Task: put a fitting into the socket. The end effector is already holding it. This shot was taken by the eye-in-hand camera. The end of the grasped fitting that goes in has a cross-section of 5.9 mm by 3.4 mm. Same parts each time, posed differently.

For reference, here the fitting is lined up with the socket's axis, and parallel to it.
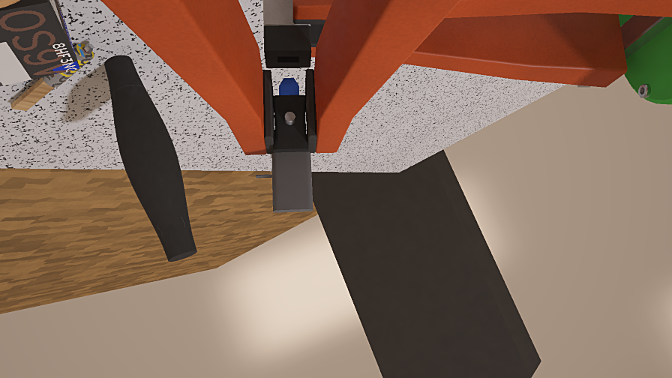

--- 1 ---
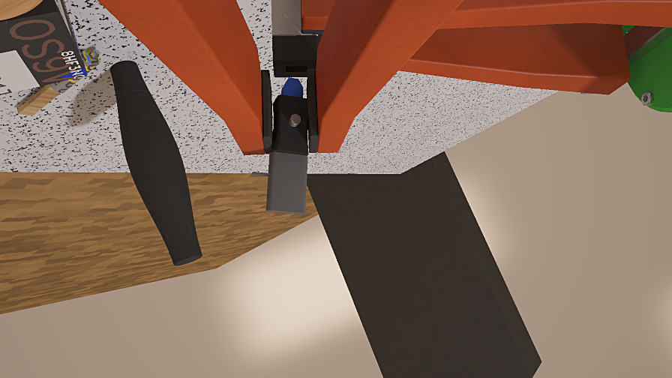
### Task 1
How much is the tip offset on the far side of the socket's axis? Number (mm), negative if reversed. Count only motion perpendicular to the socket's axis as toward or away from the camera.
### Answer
-2.8
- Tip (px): [293, 79]
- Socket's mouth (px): [296, 69]

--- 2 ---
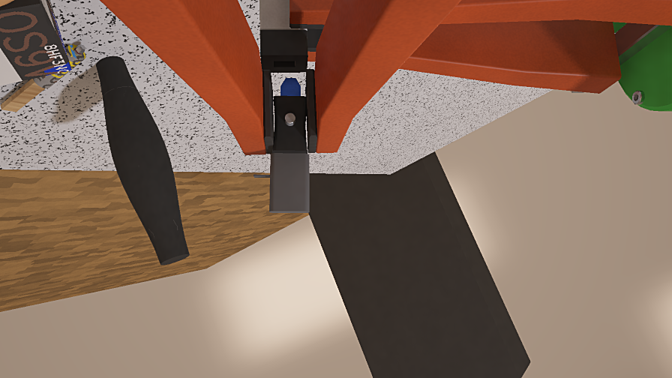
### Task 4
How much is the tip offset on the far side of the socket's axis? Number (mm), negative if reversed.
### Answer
0.1
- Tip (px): [290, 79]
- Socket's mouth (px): [284, 64]

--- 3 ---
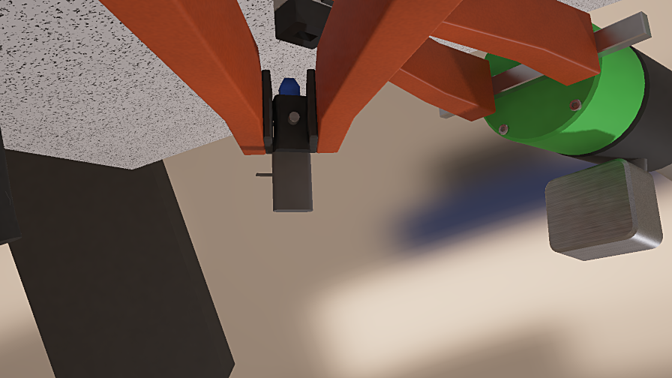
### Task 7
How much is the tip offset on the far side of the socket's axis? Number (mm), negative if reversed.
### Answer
8.0
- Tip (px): [288, 79]
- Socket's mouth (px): [305, 36]

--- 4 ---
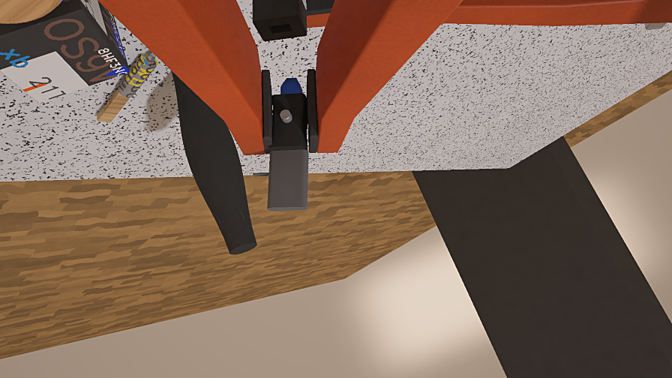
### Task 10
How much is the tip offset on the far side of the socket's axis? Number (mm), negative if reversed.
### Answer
6.9
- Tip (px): [292, 79]
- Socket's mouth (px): [280, 28]

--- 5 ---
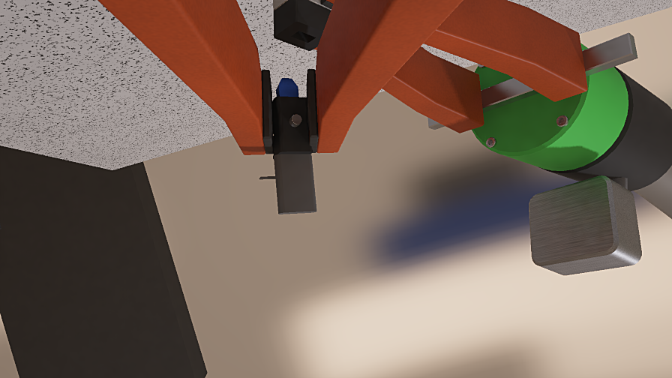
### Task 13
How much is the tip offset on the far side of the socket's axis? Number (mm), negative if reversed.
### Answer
6.7
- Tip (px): [286, 79]
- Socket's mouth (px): [303, 37]
